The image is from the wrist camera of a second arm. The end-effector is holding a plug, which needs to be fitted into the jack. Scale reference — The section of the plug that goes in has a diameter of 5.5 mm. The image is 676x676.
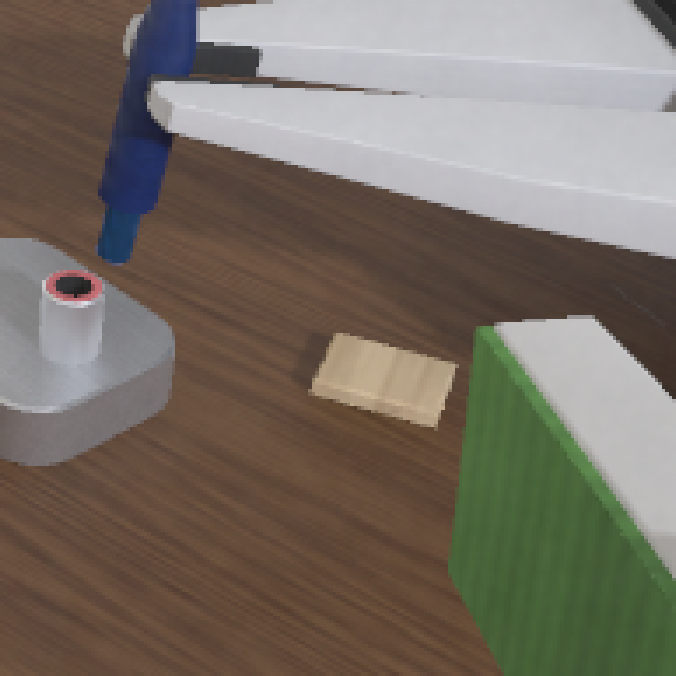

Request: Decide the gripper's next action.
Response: Tilt the plug's back end 7 degrees to the left, pivoting on its tip. Move the plug 5.6 mm to the left and 6.6 mm further from the camera. Then push it straight in.
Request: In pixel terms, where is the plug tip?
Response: (112,257)
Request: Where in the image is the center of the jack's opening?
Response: (73,286)
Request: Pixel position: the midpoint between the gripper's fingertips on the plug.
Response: (139,70)
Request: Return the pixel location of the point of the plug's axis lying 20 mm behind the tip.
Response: (139,146)
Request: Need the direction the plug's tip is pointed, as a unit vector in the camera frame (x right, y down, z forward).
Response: [-0.19, 0.79, 0.58]
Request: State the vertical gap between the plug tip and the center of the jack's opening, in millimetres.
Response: 10.4
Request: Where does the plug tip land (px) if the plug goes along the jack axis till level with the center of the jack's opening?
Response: (107,312)
